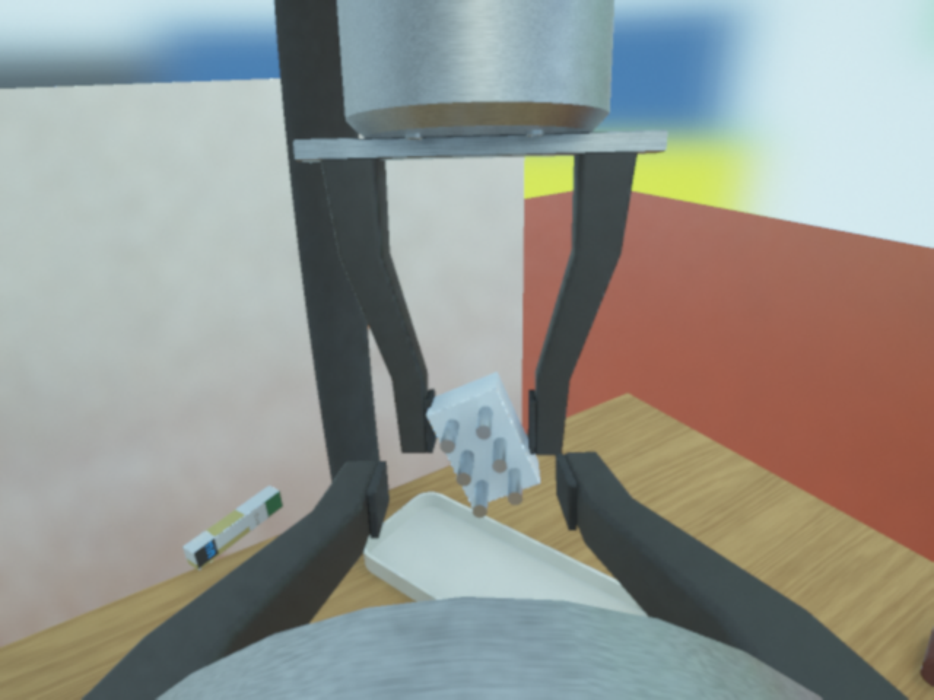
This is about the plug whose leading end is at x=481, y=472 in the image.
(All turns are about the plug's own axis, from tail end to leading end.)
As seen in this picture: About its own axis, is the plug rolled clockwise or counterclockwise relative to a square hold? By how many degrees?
Counterclockwise, 23 deg
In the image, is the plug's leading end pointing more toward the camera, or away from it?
Toward
